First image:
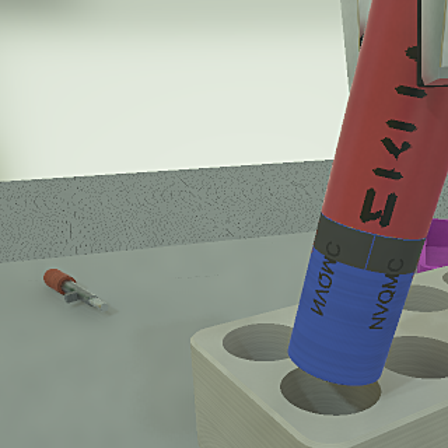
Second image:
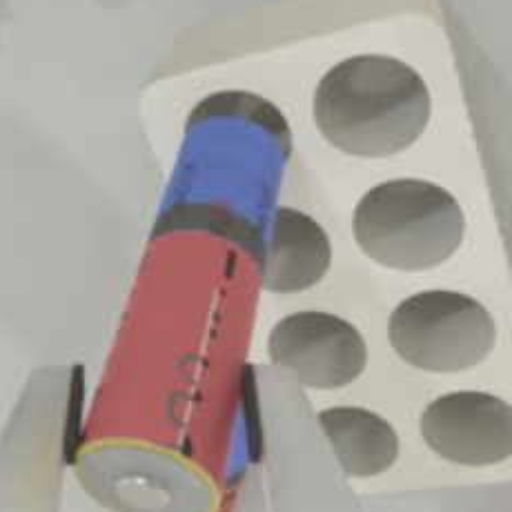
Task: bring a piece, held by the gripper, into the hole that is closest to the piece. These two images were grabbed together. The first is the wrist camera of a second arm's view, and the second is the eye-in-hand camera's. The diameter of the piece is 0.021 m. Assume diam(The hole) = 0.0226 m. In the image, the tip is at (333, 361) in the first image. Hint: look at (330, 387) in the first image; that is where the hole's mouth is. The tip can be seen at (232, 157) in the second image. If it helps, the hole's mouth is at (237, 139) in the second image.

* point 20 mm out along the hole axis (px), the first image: (334, 305)
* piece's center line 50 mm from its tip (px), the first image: (401, 123)
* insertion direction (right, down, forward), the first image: [0.02, 0.90, 0.44]
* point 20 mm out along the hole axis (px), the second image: (221, 188)
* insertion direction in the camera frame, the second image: [0.21, -0.41, 0.89]
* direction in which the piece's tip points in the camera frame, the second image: [0.22, -0.58, 0.78]
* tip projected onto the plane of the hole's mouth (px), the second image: (236, 142)
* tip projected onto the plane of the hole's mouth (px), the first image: (332, 386)
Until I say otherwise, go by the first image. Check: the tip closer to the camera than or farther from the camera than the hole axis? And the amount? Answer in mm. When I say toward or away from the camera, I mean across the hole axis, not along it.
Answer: farther, 0.2 mm
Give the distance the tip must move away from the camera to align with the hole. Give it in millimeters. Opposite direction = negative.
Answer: -0.2
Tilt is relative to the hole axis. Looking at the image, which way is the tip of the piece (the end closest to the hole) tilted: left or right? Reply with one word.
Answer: left
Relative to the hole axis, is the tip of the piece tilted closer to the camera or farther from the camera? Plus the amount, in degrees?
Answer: closer, 3 degrees
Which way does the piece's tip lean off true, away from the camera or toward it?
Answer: Toward
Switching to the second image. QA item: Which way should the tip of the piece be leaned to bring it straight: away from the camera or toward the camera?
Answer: The tip should be leaned 12° away from the camera.
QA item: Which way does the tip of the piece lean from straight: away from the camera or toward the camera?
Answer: The tip leans 12° toward the camera.
